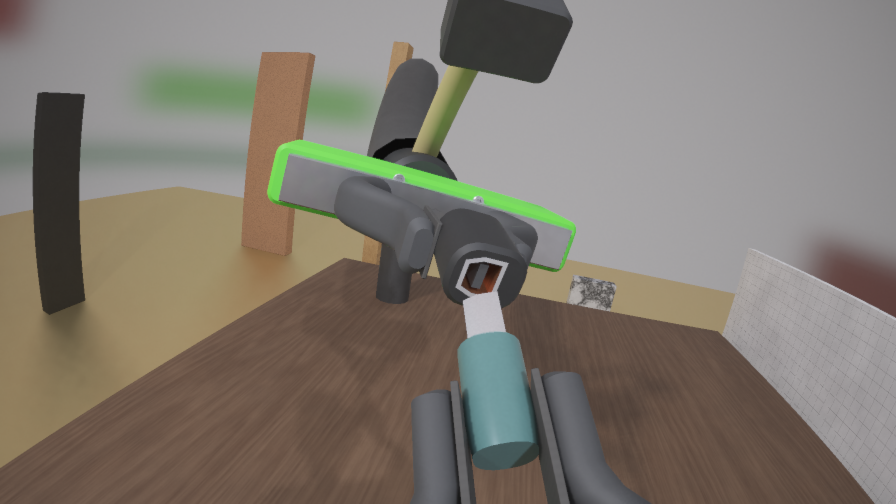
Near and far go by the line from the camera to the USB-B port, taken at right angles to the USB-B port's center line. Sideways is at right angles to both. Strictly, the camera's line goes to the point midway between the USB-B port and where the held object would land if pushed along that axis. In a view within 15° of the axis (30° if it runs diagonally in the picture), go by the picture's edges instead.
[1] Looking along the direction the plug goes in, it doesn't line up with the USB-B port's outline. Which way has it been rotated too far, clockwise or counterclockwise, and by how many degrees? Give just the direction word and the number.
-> counterclockwise 28

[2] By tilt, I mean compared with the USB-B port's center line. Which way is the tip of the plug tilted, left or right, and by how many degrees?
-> Right, 9 degrees

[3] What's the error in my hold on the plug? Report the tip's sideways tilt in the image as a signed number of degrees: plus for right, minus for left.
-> 9°

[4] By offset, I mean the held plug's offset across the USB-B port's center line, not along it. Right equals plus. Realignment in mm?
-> 2.2 mm

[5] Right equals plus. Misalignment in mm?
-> -2.2 mm

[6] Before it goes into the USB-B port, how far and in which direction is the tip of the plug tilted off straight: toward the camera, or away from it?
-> 12° toward the camera

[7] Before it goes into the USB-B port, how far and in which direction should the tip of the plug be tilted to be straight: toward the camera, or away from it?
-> 12° away from the camera
